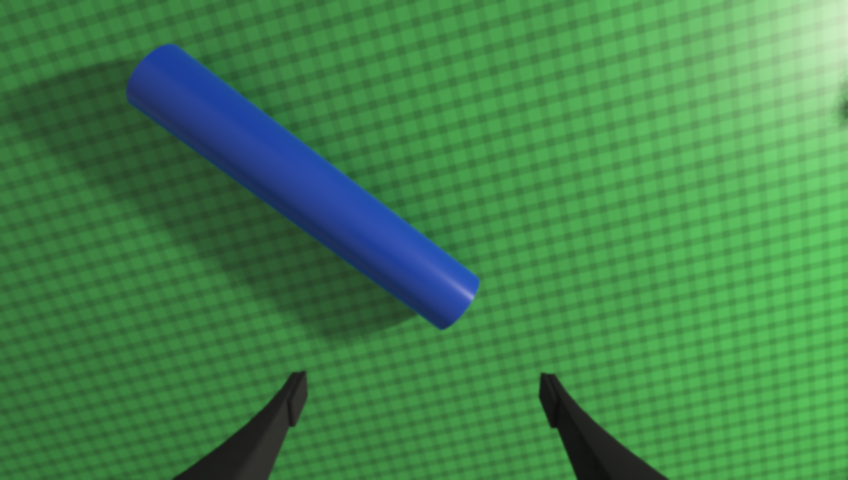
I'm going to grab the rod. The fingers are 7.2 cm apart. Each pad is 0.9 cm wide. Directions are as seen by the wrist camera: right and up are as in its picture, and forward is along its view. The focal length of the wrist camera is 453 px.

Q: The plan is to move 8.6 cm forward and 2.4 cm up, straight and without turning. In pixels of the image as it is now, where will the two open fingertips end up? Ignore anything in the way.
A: (352, 280) and (495, 281)

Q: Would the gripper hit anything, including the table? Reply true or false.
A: false
